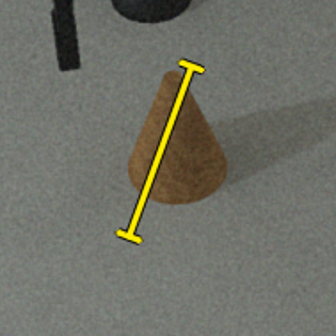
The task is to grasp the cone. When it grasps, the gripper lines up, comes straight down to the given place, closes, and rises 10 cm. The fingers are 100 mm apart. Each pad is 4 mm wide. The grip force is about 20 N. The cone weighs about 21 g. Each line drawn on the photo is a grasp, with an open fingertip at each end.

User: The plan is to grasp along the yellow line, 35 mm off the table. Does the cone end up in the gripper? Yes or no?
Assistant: Yes
